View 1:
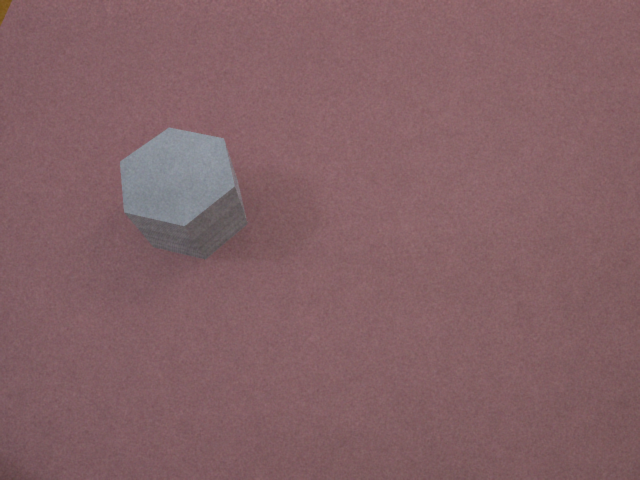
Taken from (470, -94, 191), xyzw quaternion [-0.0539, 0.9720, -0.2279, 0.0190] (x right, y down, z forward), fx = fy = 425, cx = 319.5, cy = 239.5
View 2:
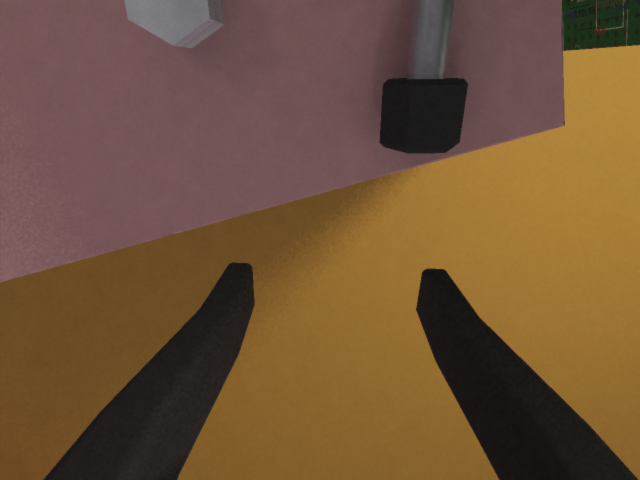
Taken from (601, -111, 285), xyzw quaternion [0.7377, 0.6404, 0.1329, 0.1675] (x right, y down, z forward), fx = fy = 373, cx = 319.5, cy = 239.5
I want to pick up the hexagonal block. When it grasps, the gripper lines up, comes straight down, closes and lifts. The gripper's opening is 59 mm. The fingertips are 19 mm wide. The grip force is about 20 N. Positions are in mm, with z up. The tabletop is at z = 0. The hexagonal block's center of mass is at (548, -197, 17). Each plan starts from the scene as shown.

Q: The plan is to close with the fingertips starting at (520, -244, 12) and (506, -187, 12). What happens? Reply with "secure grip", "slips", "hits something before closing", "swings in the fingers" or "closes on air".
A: closes on air

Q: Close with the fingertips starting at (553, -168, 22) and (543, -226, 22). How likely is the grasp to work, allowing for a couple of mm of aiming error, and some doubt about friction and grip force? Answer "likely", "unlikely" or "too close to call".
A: likely
